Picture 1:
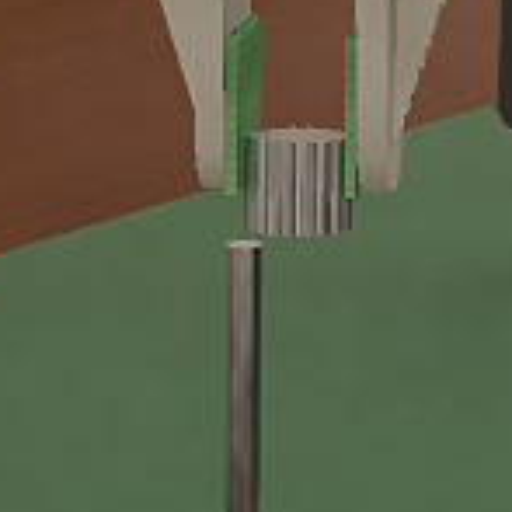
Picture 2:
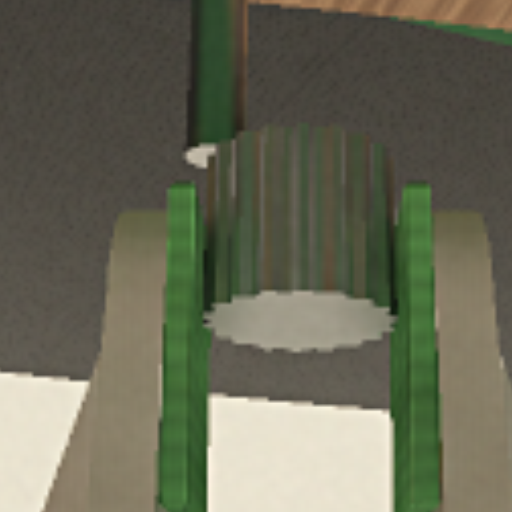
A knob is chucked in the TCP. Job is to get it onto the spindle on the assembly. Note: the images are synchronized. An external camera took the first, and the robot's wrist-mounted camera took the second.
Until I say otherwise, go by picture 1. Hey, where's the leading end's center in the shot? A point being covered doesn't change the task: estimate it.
(298, 227)
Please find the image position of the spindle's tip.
(244, 244)
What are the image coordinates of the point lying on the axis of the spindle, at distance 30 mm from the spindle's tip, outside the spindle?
(246, 46)
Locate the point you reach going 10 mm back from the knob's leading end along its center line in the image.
(299, 161)
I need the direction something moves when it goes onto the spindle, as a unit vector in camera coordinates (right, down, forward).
[-0.03, 0.99, 0.11]
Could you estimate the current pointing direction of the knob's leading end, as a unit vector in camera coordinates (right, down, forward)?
[-0.02, 1.00, 0.07]
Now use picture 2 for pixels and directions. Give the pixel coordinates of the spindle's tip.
(215, 157)
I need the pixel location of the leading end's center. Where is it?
(300, 165)
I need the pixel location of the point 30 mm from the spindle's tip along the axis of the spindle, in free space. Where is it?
(207, 502)
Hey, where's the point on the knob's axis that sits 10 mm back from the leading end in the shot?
(299, 277)
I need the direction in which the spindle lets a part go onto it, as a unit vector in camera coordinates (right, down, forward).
[0.00, -0.94, 0.35]
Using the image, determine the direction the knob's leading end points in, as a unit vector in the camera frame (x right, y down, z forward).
[0.01, -0.92, 0.39]
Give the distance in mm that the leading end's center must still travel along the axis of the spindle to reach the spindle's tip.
2.1 mm
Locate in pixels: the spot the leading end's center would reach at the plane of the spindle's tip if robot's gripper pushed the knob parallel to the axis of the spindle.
(300, 141)
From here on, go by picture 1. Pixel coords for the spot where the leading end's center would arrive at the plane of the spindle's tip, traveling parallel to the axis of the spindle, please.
(298, 241)
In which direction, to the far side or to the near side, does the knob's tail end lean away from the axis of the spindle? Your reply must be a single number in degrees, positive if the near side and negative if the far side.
-3
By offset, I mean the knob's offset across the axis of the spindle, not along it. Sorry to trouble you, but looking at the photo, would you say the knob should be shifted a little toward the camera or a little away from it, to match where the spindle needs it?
toward
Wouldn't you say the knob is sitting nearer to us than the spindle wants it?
No
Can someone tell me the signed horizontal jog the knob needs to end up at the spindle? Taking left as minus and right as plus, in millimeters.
-7.9 mm
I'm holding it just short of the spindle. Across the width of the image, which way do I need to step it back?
To the left.
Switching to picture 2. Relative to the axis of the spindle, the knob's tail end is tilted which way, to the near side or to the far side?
Near side
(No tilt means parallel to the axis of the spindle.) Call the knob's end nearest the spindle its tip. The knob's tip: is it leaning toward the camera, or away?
away
